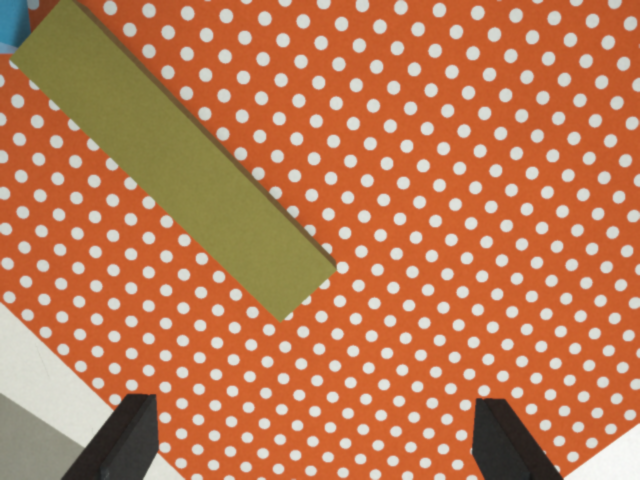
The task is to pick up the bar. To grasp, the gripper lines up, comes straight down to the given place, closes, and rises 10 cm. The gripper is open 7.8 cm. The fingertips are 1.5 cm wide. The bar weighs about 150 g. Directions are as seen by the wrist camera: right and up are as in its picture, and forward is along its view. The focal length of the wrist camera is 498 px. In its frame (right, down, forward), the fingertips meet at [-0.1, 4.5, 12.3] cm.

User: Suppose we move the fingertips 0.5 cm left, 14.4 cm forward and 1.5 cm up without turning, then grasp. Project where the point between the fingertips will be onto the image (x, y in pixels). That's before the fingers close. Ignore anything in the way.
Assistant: [309, 296]

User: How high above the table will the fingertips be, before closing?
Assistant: 1.4 cm

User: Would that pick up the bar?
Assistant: No.

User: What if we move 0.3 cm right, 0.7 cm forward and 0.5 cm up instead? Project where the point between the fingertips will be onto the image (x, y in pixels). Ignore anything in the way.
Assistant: [327, 395]

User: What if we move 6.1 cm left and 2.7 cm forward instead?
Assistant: [112, 391]

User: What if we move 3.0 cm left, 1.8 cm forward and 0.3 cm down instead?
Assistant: [211, 411]

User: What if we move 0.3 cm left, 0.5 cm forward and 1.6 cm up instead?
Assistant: [304, 354]
